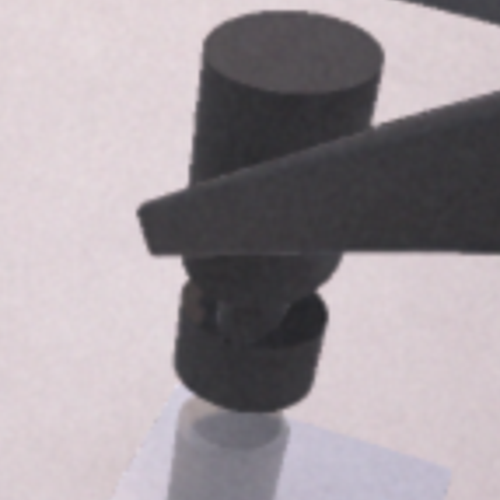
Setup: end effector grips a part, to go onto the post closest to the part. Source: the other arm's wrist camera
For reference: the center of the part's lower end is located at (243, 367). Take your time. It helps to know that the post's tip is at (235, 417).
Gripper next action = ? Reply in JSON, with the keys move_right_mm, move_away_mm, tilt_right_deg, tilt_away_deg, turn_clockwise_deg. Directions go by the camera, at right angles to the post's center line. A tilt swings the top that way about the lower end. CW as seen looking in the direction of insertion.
{"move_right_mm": 0.0, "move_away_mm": 0.0, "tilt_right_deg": 0, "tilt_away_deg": 0, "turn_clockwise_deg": 0}
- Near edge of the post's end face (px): (229, 448)
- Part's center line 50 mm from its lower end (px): (280, 148)
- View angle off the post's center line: 50°
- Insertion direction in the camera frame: [-0.06, 0.72, 0.69]
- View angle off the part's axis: 53°
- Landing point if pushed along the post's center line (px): (235, 417)
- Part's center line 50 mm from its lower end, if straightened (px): (280, 148)
